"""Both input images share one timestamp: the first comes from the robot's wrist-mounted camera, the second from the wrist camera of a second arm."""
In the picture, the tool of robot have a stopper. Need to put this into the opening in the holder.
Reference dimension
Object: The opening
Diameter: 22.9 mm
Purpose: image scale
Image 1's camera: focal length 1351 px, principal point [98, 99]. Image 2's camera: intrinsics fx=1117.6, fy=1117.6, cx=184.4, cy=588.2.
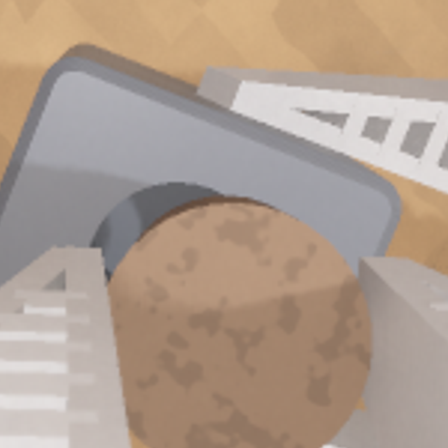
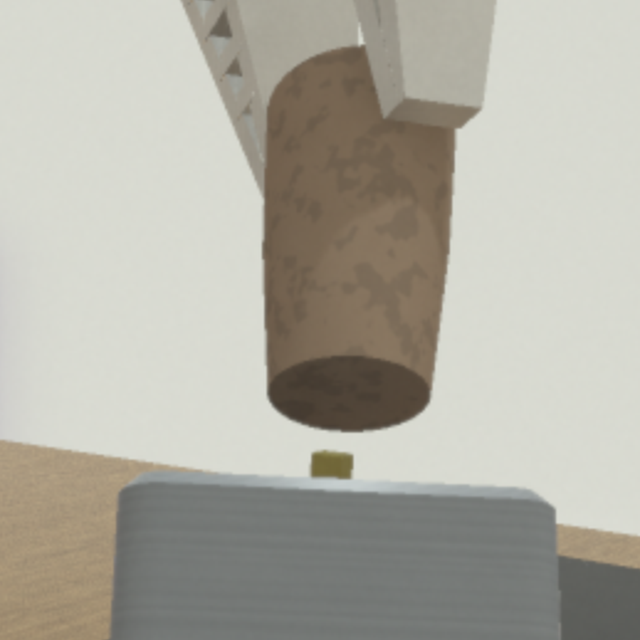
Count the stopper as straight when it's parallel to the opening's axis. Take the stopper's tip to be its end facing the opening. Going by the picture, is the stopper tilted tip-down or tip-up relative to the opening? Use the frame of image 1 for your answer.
tip-down
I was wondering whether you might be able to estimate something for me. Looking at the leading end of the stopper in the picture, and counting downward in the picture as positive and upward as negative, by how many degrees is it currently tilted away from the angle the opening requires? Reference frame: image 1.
+4°
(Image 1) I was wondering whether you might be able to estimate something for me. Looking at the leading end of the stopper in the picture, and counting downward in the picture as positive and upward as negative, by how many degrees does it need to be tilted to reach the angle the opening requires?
-4°
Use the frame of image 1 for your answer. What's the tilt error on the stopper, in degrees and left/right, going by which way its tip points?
3° right
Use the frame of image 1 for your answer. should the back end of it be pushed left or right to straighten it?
right
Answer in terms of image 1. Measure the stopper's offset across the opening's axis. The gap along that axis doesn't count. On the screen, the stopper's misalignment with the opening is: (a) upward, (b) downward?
(a) upward
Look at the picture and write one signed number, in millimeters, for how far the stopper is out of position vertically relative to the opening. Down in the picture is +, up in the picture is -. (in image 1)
-2.4 mm
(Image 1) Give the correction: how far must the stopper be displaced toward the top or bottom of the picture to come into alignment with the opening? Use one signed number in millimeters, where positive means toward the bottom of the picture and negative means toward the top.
+2.4 mm
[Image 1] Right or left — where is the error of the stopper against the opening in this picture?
Right
